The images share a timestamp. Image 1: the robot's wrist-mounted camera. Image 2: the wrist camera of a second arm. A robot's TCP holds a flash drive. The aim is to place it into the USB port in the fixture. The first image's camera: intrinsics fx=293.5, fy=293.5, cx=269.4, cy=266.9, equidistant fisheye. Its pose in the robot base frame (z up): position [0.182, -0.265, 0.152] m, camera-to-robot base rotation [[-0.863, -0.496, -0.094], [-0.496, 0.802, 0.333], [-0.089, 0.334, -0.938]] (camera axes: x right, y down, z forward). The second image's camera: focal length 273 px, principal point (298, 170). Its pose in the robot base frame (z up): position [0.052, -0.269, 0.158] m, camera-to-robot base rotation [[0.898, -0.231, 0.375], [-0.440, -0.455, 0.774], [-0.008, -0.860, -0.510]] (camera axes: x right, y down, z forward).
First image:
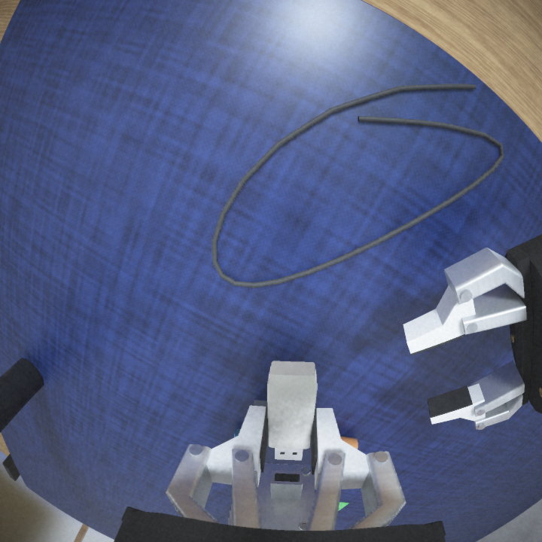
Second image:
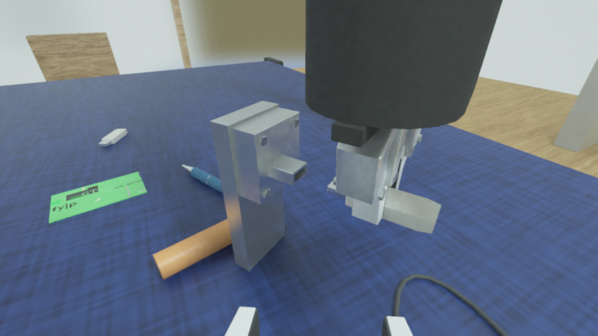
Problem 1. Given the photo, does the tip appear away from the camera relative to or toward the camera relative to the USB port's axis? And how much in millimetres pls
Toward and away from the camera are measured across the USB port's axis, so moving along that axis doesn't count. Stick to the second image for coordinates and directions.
0.0 mm
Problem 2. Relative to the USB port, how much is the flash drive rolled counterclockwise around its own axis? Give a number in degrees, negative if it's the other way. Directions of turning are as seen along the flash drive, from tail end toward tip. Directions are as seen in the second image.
0
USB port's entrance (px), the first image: (287, 477)
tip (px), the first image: (288, 456)
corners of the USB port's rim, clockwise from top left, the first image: (275, 473), (299, 474), (299, 481), (274, 480)
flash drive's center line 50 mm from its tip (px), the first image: (292, 375)
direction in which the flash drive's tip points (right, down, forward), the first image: [0.01, 0.94, 0.34]
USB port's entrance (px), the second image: (300, 173)
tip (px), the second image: (332, 184)
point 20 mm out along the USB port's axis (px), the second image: (331, 184)
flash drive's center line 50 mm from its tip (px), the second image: (428, 216)
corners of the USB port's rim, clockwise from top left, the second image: (294, 175), (306, 165), (306, 172), (294, 182)
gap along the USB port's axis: 20.7 mm
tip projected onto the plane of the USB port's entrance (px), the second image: (300, 173)
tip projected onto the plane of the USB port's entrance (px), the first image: (287, 477)
